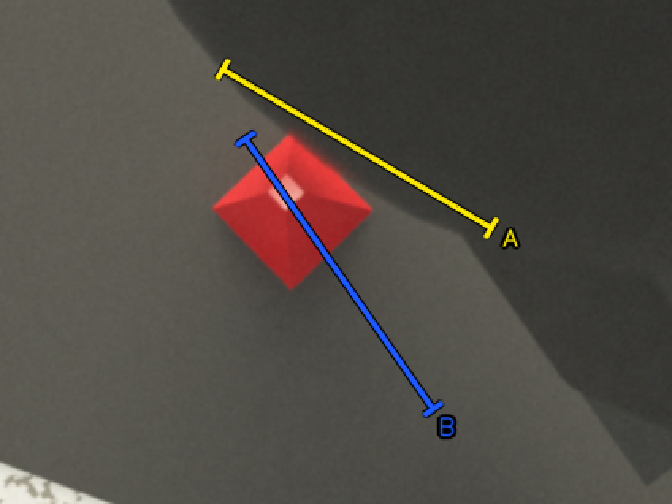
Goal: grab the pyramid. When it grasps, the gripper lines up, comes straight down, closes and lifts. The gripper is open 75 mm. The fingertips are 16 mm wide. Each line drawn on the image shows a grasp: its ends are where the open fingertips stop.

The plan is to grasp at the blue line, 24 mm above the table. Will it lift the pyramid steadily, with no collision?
Yes.
